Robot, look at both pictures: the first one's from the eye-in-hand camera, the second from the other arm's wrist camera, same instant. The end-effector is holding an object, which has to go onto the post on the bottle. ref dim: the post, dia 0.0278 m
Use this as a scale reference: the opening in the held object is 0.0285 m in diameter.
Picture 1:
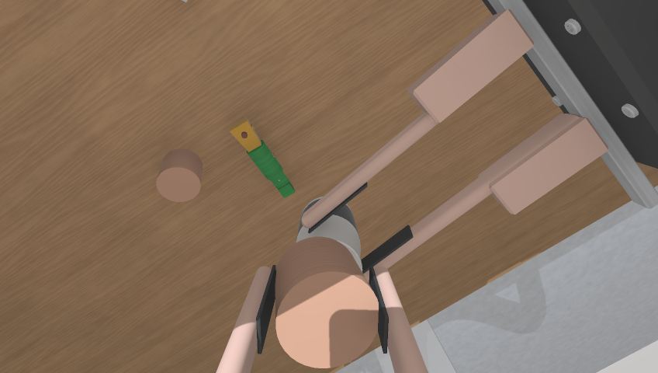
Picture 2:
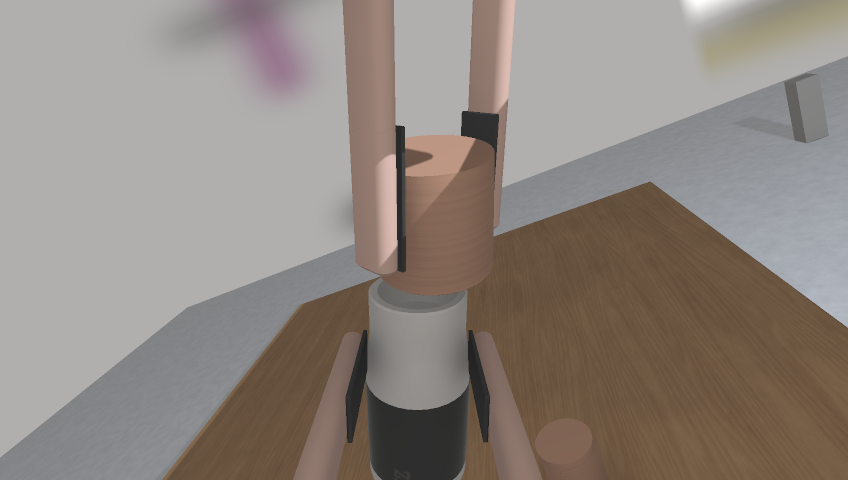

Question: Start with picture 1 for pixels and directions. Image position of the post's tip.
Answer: (328, 271)
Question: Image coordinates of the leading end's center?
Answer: (316, 275)
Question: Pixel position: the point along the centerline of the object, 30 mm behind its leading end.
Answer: (328, 318)
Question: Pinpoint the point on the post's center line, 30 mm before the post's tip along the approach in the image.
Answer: (330, 314)
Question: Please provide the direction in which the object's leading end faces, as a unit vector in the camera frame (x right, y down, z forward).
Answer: [-0.16, -0.19, 0.97]
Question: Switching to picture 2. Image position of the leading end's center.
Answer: (435, 262)
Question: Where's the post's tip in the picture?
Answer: (417, 288)
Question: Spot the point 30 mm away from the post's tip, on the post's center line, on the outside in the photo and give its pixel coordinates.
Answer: (418, 184)
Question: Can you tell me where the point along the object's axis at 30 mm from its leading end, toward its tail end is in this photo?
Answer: (429, 159)
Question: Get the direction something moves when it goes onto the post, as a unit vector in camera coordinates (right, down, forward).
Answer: [-0.01, 0.93, 0.36]
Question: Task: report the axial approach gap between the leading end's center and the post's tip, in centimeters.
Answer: 0.70 cm
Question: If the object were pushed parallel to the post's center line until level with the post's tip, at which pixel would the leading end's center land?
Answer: (434, 285)
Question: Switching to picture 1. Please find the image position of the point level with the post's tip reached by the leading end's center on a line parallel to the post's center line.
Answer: (316, 267)
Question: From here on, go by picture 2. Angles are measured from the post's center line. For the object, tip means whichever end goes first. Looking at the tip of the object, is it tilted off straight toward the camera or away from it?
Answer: Away
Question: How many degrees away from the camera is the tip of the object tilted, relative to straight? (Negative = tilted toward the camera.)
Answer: 7°
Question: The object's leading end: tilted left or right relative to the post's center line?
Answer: right
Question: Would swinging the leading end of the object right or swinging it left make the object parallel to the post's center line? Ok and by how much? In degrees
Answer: left, 4°
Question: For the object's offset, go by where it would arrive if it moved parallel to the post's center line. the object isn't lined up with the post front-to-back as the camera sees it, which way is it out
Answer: back, away from the camera
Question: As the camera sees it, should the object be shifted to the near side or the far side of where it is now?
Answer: the near side
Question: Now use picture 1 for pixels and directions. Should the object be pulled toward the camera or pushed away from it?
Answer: pushed
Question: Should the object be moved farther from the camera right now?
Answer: Yes
